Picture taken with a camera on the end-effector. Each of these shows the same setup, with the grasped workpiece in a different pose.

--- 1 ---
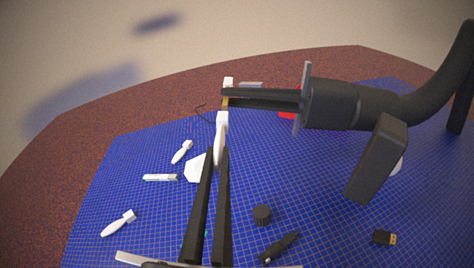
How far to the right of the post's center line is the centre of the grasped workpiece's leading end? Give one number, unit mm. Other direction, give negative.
0.0
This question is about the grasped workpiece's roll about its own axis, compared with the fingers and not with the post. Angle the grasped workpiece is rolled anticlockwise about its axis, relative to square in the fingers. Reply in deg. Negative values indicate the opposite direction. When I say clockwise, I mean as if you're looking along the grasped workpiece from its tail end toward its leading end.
0.0
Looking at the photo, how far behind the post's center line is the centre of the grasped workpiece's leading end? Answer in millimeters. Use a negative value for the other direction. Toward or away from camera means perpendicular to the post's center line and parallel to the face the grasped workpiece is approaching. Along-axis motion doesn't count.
0.0
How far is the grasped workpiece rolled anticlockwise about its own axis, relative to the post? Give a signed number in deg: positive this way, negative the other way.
0.0
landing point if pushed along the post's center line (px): [224, 109]

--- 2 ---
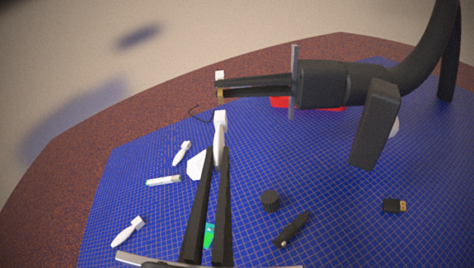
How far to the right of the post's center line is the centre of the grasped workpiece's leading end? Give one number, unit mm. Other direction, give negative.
0.3
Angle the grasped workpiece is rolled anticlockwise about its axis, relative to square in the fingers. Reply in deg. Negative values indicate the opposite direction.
6.4
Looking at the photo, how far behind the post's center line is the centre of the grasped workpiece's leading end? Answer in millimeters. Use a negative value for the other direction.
5.9
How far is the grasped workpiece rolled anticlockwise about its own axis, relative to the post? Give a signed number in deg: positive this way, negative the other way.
1.6
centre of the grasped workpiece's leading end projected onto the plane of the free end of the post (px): [220, 104]
